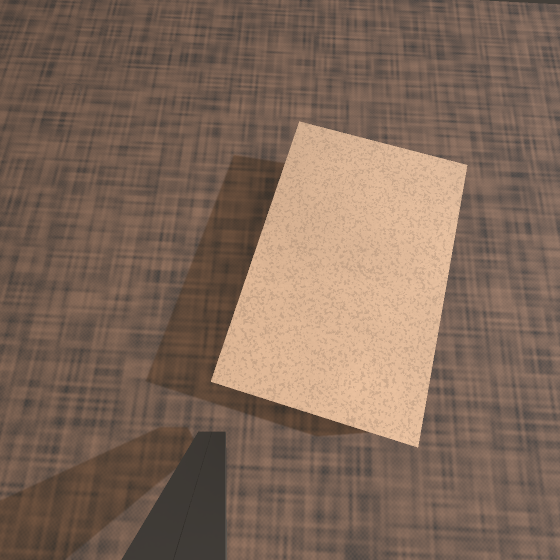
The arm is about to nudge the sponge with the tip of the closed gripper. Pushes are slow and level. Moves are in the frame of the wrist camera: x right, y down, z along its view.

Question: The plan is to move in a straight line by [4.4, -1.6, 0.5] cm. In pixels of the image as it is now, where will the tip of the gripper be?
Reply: [342, 387]

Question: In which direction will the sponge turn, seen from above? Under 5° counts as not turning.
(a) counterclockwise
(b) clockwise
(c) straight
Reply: a

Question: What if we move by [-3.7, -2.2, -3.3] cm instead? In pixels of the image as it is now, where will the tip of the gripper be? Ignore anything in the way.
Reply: [29, 416]

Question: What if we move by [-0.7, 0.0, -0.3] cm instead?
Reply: [190, 444]
